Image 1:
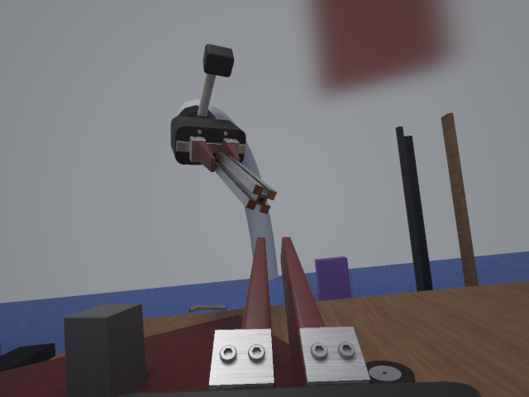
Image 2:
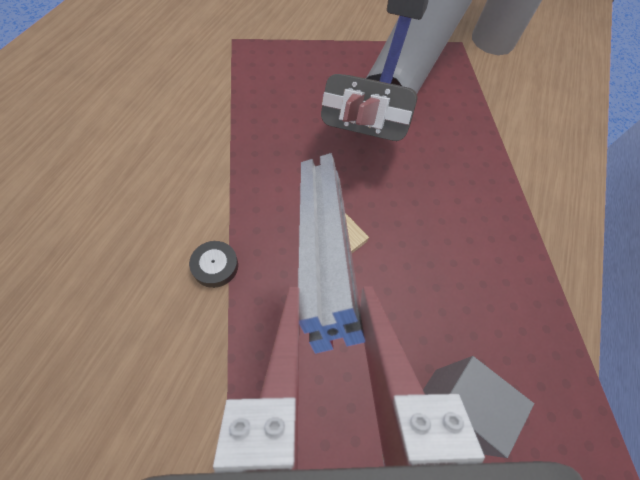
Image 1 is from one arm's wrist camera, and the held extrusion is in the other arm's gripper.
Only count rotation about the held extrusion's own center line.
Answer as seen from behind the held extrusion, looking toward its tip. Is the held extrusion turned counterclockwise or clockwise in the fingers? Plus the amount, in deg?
19° counterclockwise

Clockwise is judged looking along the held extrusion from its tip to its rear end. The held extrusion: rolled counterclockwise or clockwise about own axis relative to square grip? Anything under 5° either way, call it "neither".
Clockwise

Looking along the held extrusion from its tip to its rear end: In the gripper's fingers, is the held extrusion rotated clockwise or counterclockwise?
Clockwise

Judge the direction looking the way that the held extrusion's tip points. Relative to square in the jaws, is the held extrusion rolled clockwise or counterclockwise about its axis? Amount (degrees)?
19° counterclockwise

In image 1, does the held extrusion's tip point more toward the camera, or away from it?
Toward
